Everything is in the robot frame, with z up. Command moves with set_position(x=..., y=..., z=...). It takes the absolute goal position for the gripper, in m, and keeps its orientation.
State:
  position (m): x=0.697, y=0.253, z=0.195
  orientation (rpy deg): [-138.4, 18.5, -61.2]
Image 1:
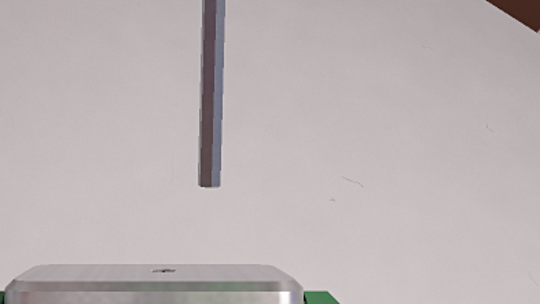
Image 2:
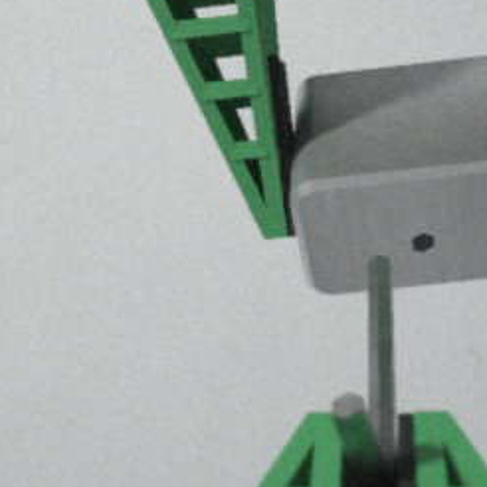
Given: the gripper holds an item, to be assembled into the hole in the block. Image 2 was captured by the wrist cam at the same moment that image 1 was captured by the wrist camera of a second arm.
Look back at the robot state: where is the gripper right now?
x=0.697, y=0.253, z=0.195
